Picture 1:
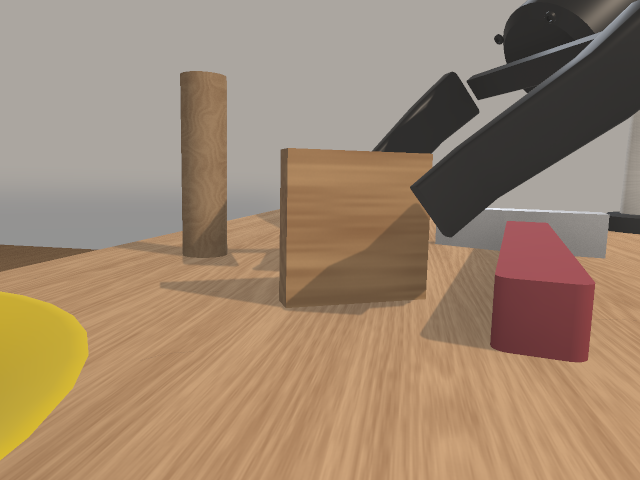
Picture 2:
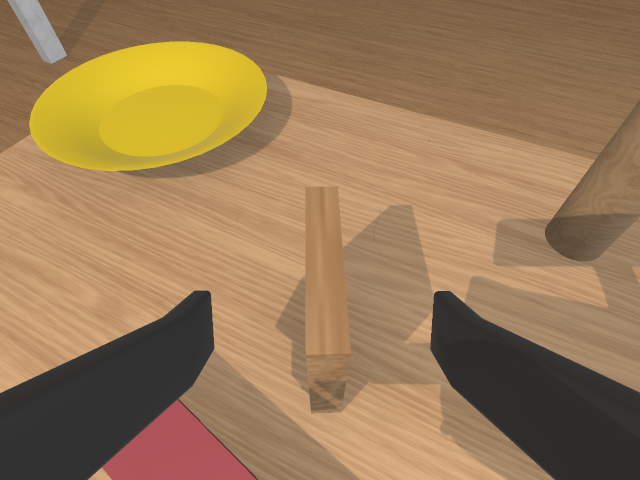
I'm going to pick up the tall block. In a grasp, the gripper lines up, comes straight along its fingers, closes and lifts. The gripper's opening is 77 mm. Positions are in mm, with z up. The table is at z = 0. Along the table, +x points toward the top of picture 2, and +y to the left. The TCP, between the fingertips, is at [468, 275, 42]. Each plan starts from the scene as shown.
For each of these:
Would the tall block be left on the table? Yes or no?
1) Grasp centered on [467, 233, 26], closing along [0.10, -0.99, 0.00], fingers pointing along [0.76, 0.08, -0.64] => Yes
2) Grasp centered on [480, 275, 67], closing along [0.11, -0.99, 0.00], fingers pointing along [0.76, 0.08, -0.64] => No
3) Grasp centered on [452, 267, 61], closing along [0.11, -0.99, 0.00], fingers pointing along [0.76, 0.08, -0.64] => No
